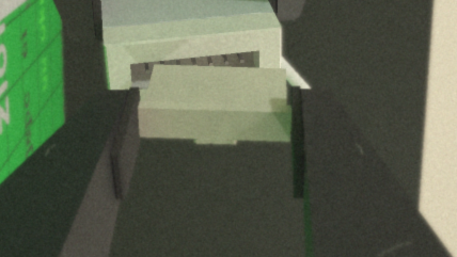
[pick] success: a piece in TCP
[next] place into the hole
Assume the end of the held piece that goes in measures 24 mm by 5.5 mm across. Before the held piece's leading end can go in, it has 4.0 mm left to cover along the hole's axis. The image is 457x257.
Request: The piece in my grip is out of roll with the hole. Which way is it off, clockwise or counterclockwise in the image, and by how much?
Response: Clockwise, by 1.5°.

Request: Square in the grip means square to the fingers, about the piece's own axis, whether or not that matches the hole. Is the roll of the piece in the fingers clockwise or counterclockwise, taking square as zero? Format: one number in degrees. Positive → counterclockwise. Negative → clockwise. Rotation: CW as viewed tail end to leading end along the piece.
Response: -2.5

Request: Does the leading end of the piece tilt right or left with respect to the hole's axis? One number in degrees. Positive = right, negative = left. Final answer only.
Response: 12.7

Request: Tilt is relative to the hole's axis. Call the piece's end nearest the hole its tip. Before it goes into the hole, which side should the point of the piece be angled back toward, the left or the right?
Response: It should be angled back toward the left.

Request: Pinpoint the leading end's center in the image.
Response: (220, 78)

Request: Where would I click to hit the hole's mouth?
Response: (196, 70)

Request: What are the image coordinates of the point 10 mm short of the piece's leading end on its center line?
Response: (216, 109)

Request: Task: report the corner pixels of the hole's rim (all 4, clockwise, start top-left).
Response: (130, 64), (259, 50), (259, 76), (132, 90)

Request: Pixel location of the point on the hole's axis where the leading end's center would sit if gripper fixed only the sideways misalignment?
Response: (199, 81)

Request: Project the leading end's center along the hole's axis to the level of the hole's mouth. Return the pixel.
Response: (216, 67)

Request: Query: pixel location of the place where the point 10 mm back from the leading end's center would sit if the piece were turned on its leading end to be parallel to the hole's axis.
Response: (229, 108)

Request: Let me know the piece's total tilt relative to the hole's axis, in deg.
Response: 12.8°
